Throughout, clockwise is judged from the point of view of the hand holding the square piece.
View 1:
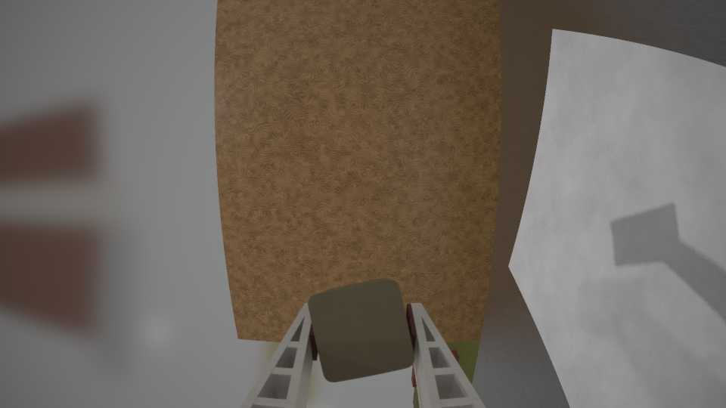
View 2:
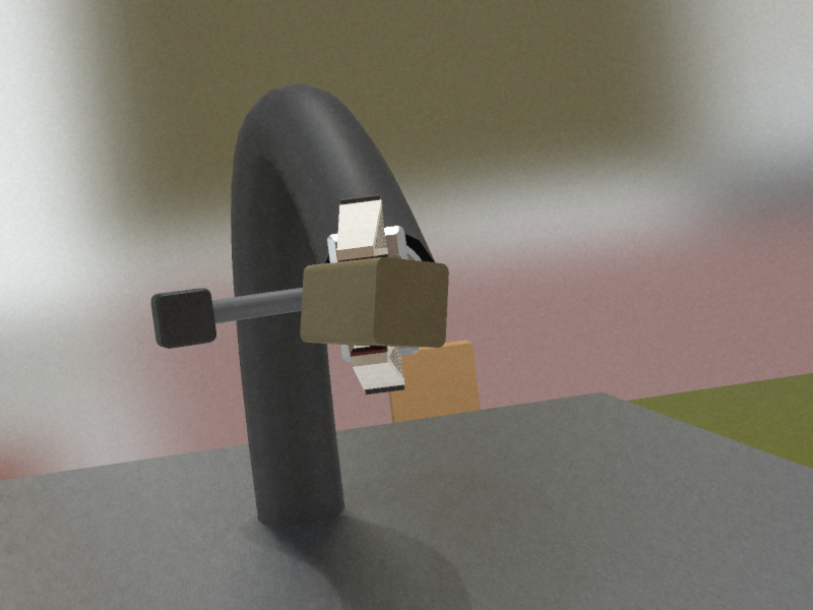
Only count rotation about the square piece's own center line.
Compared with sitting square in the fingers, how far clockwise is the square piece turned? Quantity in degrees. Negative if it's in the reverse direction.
-12

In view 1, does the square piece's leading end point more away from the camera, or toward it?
away
